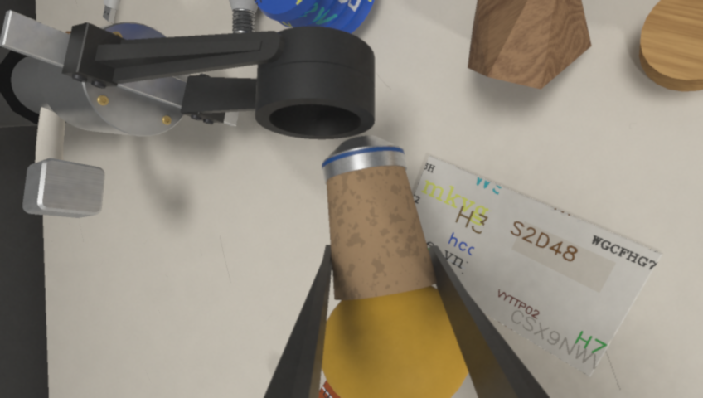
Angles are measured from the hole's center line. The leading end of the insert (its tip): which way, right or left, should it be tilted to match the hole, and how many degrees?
Right, 10°
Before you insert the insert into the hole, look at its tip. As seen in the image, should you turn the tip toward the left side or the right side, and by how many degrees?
The right side, 10 degrees
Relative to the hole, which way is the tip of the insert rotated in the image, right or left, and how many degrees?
Left, 10 degrees
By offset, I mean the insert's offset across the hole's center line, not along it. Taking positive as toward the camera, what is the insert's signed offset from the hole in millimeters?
-12.5 mm
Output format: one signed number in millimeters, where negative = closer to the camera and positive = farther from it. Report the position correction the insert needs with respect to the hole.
-12.5
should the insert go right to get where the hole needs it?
no
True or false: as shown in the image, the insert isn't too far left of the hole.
True
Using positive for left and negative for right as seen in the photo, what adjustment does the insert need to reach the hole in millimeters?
+16.2 mm
